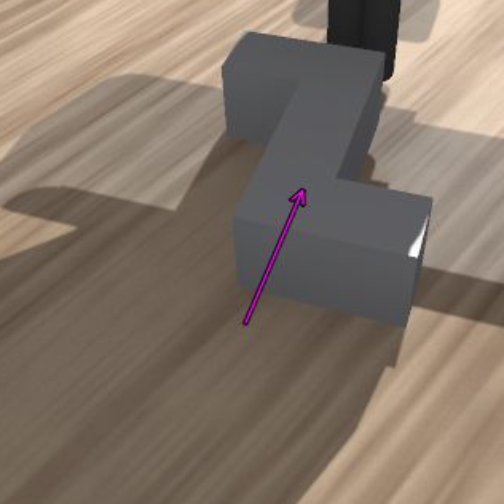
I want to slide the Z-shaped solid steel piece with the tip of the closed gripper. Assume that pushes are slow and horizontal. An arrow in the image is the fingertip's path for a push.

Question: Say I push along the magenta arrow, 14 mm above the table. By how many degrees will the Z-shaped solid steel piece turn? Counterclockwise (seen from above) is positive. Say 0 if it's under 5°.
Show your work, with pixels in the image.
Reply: The push goes from [245, 323] to [302, 190].
In the image, it goes mostly up.
The center of mass is at [316, 162].
The push's line passes through the center of mass.
Pushing up, through the center of mass, slides it with almost no turn.
Answer: 0
